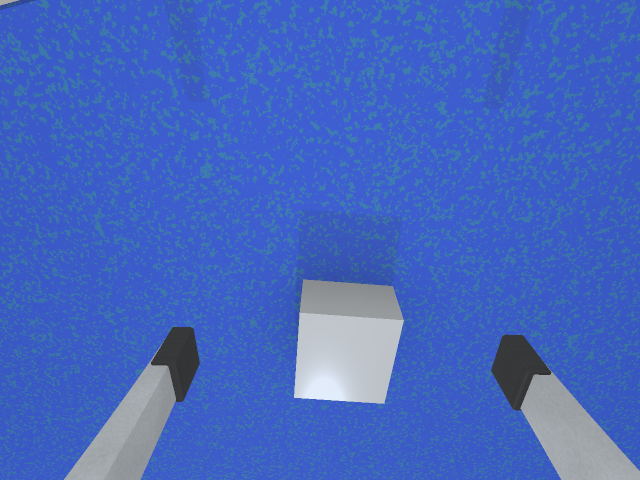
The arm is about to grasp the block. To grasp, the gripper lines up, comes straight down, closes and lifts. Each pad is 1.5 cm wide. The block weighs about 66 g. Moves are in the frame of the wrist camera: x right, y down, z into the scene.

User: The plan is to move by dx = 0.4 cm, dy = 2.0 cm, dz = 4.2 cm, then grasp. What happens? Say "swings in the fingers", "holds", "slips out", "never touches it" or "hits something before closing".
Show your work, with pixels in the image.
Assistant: Open fingertips: (237, 360) and (459, 365)
Their height above the table: 3.0 cm
Way in: clear.
Between the pads: nothing. They close 0.2 cm short of it.
Answer: never touches it

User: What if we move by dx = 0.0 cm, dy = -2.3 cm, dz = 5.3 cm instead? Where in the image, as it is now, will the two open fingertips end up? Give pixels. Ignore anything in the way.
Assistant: (234, 270) and (442, 274)

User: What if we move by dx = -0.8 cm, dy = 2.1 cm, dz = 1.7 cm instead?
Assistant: (193, 384) and (455, 391)
